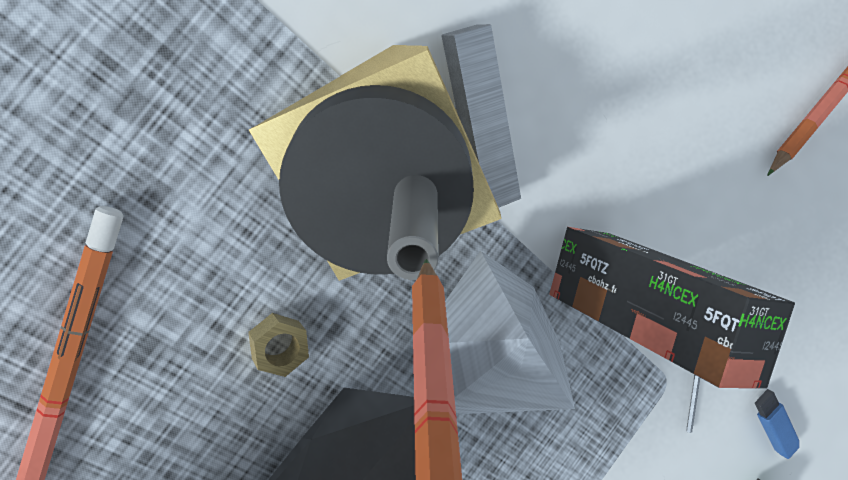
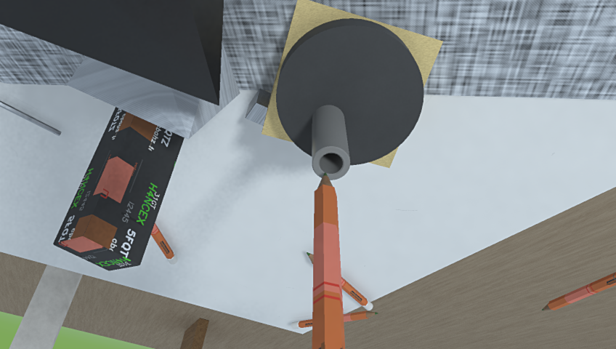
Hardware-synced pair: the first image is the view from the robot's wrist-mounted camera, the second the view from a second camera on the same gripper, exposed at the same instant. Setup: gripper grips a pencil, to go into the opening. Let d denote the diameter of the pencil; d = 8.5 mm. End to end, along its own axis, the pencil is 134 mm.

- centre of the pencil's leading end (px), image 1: (426, 260)
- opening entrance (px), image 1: (412, 259)
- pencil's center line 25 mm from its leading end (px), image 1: (429, 310)
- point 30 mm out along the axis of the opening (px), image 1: (409, 321)
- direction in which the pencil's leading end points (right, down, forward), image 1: [-0.03, -0.47, 0.88]
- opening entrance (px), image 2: (331, 164)
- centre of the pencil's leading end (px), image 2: (325, 173)
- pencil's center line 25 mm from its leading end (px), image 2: (326, 212)
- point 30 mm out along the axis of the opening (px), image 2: (333, 207)
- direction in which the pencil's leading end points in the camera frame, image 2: [0.02, -0.52, 0.85]
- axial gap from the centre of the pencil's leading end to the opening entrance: 1 mm
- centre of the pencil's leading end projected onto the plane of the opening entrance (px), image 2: (325, 171)
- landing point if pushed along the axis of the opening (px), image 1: (426, 257)

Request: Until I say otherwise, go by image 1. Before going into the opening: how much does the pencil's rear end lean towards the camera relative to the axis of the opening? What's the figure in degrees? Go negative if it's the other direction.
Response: +1

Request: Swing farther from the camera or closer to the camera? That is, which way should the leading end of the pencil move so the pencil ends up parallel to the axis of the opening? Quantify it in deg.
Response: 1 degree closer

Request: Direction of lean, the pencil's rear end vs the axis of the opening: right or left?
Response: right

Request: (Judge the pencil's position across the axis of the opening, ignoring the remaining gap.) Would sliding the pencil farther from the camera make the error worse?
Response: No

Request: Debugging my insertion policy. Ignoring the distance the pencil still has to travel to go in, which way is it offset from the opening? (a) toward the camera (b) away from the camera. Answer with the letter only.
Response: a

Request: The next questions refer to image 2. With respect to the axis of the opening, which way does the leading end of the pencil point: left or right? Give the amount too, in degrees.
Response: 1 degree right
